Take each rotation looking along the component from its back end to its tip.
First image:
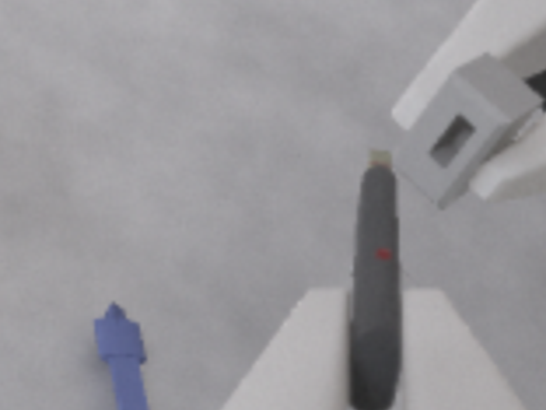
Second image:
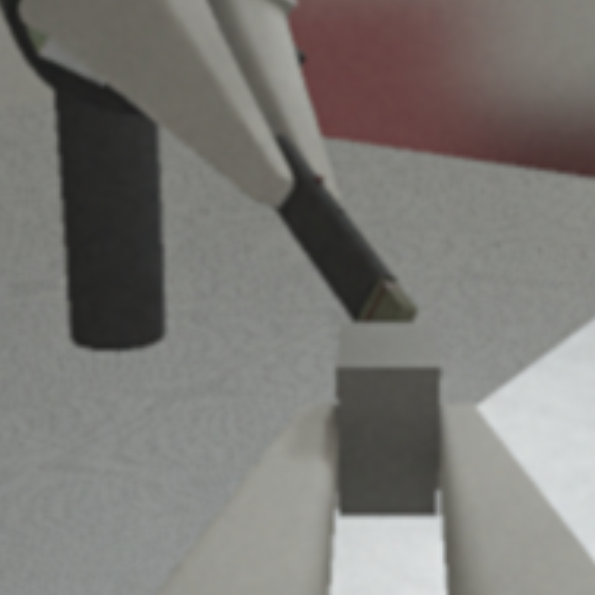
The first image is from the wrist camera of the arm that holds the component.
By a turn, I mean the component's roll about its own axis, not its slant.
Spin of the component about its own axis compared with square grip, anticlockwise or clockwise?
clockwise
